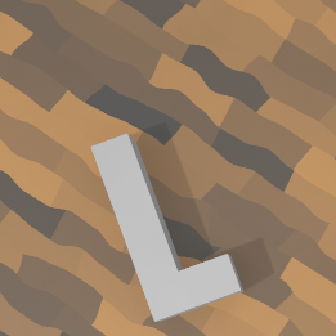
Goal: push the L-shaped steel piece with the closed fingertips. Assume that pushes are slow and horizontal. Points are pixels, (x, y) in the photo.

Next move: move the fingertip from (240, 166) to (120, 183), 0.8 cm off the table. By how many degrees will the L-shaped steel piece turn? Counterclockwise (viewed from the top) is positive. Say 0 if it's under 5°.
20
